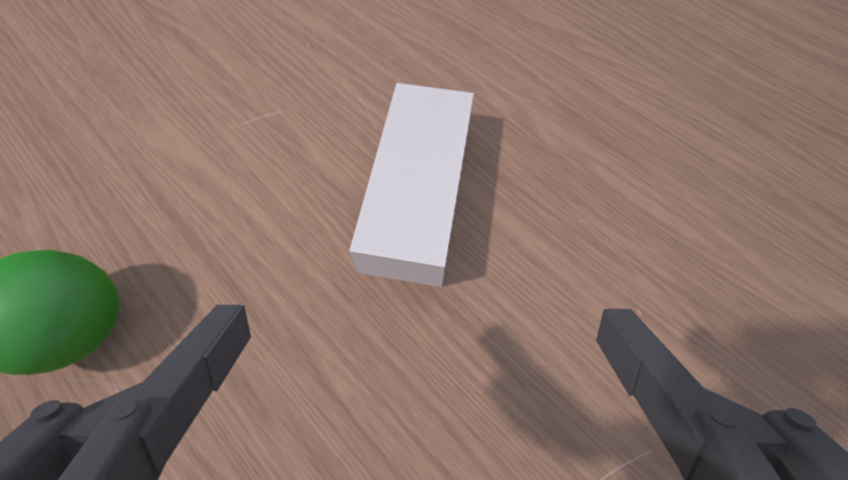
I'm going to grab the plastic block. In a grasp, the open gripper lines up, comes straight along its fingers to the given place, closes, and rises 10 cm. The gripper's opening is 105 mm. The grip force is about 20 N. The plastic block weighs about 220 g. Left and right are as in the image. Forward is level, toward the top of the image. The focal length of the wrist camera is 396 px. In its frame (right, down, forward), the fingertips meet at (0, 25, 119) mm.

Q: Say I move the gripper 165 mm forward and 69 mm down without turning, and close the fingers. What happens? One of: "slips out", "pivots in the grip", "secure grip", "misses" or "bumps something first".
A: misses

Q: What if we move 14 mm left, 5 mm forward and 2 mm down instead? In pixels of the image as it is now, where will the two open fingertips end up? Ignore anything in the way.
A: (209, 306) and (547, 310)

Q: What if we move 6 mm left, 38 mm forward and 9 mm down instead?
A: (260, 224) and (551, 227)

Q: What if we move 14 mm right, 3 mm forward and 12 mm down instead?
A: (306, 321) and (626, 325)

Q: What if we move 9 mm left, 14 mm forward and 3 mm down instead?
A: (232, 278) and (559, 282)

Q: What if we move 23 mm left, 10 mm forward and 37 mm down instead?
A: (230, 317) and (497, 320)

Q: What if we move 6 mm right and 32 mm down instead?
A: (300, 342) and (581, 345)

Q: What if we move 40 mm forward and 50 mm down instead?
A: (308, 259) and (538, 262)
